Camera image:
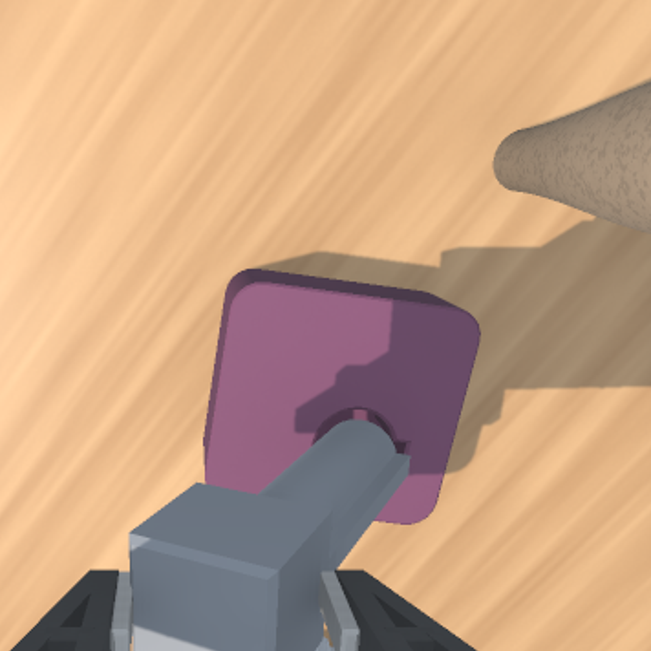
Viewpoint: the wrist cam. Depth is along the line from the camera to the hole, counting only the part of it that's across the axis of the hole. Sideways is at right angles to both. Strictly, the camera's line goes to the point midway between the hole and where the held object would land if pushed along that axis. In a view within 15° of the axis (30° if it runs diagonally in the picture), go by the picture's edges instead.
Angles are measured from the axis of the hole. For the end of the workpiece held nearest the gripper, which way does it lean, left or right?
left
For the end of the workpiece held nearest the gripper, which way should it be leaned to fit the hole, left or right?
right
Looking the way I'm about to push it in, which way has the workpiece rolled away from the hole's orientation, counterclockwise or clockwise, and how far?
Counterclockwise, 7°.
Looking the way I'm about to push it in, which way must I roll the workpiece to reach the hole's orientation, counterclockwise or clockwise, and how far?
Clockwise, 7°.
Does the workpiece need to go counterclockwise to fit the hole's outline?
No
